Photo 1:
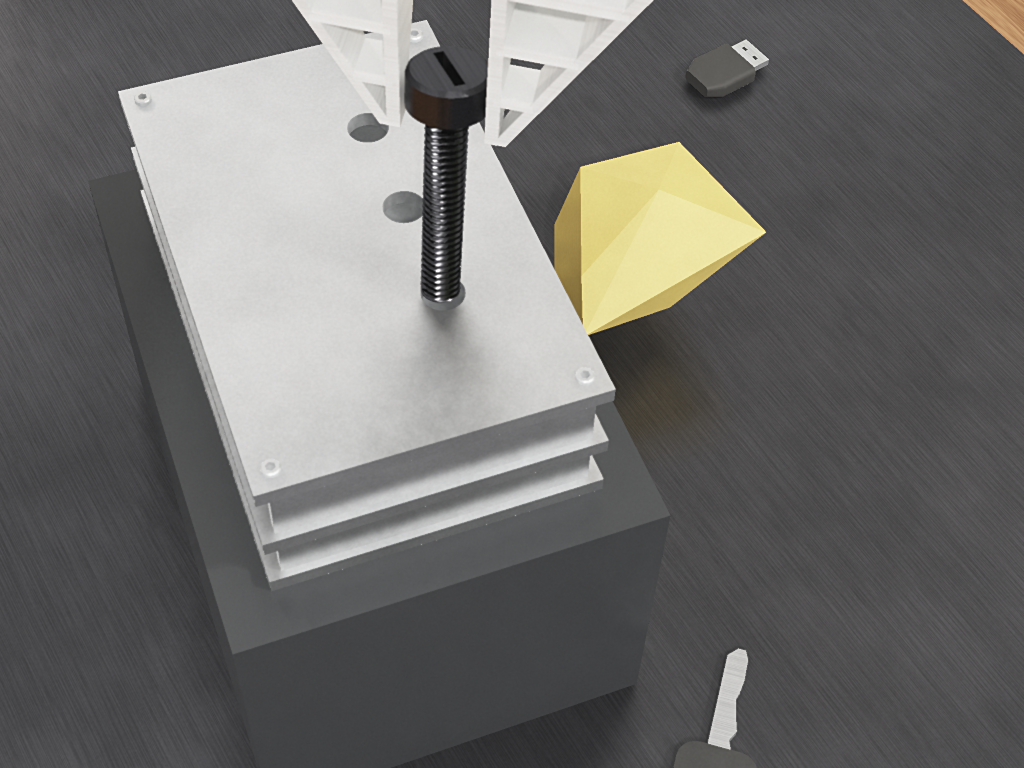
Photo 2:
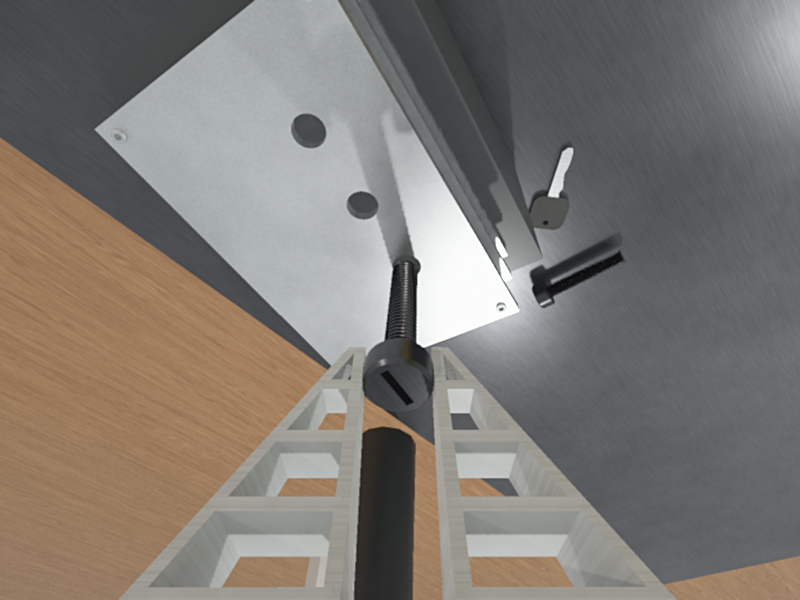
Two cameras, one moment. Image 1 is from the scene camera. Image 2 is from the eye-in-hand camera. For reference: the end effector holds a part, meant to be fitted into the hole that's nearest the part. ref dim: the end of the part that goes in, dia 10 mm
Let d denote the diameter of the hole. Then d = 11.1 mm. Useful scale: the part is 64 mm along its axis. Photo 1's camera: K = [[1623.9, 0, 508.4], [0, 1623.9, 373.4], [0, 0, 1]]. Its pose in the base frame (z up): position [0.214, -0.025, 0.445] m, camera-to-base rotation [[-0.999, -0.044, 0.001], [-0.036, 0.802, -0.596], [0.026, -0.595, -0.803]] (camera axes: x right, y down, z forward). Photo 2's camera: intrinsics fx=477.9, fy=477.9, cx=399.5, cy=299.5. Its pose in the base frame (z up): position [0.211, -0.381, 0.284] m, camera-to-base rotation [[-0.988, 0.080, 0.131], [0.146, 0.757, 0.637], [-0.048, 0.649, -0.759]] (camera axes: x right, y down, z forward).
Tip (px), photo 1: [440, 290]
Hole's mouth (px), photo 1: [443, 292]
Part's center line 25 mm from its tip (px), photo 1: [443, 210]
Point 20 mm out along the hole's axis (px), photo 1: [442, 238]
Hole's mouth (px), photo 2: [406, 266]
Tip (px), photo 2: [405, 271]
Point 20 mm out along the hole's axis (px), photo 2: [404, 301]
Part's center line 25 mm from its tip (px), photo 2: [402, 307]
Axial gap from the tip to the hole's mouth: 1.7 mm
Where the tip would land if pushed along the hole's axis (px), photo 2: [405, 268]
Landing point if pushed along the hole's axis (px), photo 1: [440, 294]
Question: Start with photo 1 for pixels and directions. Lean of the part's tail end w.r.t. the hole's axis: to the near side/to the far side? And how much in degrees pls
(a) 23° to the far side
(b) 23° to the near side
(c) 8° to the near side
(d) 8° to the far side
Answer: d
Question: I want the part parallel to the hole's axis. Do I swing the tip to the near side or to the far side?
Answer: Far side
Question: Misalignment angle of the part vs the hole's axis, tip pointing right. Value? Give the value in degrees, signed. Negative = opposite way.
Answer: -2
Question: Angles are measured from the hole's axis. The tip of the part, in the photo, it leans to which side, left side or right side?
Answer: left
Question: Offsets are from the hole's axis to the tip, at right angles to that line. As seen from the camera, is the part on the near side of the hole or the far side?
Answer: near
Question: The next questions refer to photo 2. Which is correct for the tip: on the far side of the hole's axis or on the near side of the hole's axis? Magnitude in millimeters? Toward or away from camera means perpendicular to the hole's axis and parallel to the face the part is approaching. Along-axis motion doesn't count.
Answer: 0.8 mm to the far side
